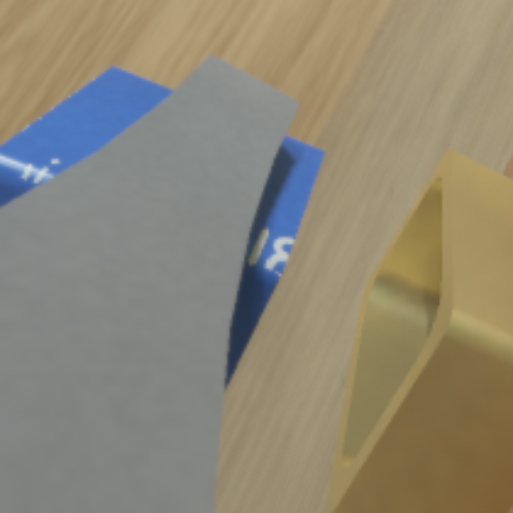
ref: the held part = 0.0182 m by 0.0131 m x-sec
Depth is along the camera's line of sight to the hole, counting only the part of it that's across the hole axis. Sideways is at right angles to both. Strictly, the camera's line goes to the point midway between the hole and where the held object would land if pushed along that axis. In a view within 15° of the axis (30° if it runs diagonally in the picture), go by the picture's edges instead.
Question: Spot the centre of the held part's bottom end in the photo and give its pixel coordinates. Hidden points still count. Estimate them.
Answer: (277, 263)

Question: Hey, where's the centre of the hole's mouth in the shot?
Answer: (398, 300)

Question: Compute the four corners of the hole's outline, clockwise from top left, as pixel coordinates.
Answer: (442, 165), (441, 320), (336, 488), (369, 286)

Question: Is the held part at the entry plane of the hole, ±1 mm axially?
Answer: No

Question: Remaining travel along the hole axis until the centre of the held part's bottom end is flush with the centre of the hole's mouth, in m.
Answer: 0.0125 m

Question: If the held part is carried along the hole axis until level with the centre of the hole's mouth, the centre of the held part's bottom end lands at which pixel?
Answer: (405, 321)

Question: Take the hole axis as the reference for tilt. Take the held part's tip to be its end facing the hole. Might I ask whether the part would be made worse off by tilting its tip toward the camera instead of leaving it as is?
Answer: Yes

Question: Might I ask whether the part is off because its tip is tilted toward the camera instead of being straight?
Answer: Yes

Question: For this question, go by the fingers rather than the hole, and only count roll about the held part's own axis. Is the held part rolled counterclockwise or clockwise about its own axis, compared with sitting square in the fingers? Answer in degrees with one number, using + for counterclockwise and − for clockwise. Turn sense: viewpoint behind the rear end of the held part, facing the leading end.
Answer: 11.7

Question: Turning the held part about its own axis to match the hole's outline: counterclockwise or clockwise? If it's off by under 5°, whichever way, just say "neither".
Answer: neither

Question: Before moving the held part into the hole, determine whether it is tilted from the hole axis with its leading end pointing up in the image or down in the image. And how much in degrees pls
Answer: 3.3° up

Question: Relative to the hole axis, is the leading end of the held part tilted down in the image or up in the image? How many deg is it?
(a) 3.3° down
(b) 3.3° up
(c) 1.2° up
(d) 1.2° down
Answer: b

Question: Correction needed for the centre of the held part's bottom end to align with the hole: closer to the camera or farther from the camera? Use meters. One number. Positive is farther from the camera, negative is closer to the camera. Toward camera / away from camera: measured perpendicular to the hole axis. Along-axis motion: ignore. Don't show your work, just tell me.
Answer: 0.0048

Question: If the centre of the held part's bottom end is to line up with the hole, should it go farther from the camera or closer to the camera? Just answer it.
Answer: Farther

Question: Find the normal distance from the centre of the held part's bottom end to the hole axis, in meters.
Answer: 0.0050
